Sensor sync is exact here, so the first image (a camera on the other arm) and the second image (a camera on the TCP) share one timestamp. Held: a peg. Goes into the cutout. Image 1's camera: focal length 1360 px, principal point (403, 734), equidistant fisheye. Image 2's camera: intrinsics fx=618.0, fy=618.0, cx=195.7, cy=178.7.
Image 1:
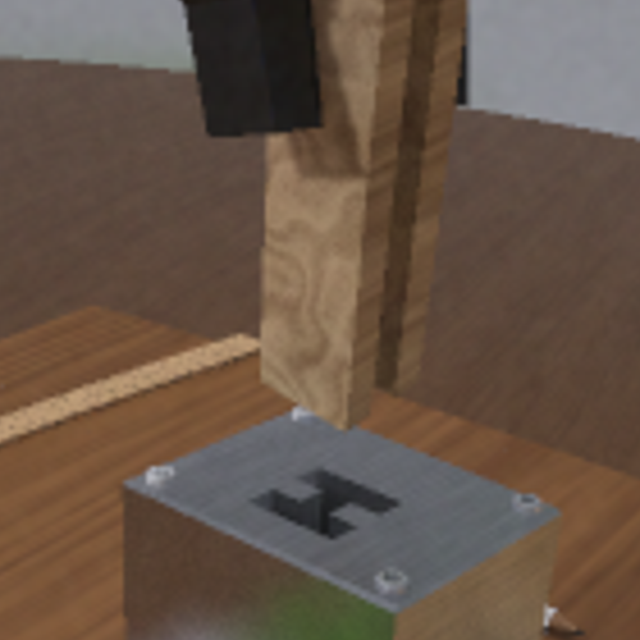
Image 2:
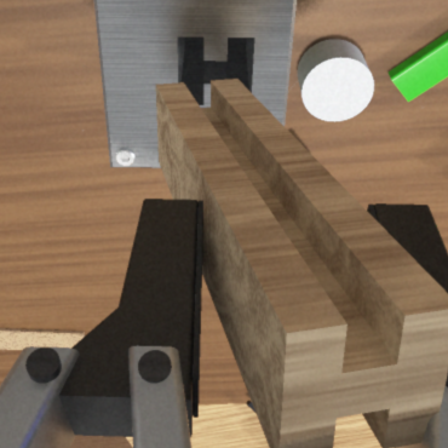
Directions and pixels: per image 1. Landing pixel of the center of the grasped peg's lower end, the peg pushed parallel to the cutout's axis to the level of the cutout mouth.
(331, 490)
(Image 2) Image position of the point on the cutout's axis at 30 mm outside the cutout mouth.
(215, 125)
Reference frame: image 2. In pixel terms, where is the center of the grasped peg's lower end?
(197, 121)
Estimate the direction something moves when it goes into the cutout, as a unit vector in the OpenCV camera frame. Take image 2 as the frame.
[0.03, -0.58, 0.81]
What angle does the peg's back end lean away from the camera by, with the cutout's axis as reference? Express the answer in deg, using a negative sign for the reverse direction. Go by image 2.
-11
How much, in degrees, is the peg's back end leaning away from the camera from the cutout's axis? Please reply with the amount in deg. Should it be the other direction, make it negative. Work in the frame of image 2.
-11
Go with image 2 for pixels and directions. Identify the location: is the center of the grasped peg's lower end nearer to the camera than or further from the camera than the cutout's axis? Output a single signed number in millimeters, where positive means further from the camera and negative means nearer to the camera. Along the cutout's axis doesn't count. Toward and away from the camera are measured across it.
2.5
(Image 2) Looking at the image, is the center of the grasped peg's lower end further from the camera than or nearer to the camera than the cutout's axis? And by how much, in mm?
Further, 2.5 mm
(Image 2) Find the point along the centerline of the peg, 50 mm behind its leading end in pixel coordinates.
(251, 207)
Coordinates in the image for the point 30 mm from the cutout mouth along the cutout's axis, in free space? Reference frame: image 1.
(336, 359)
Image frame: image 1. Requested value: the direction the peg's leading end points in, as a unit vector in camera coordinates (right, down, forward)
[-0.09, 0.58, 0.81]
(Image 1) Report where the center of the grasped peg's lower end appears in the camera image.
(339, 380)
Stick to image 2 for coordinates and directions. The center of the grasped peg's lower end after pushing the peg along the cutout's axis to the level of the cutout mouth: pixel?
(199, 80)
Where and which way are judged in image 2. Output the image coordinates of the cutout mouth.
(215, 72)
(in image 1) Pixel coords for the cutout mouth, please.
(325, 502)
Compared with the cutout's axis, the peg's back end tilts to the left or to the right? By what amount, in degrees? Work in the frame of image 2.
Right, 13°
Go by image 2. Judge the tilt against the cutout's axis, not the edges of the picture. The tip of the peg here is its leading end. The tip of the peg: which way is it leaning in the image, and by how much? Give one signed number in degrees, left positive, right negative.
13°
